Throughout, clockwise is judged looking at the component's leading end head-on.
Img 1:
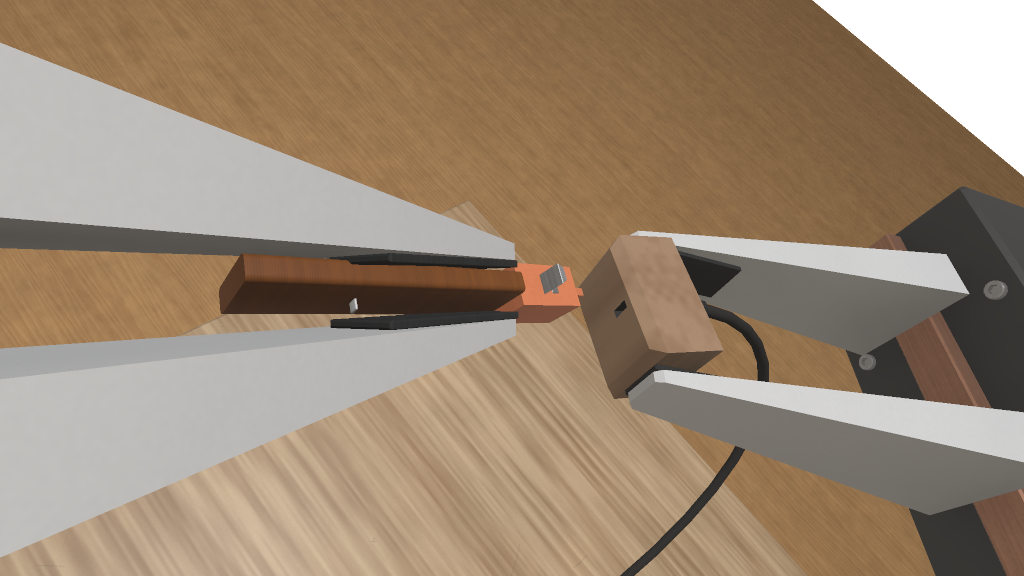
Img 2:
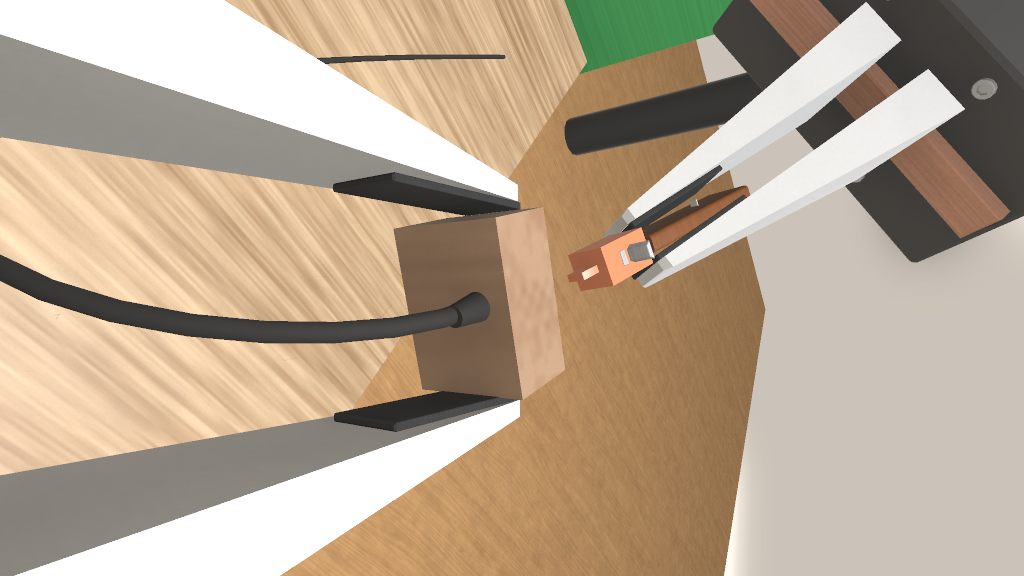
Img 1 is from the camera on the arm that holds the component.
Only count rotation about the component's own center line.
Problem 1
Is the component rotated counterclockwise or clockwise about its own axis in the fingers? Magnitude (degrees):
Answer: 22 degrees clockwise
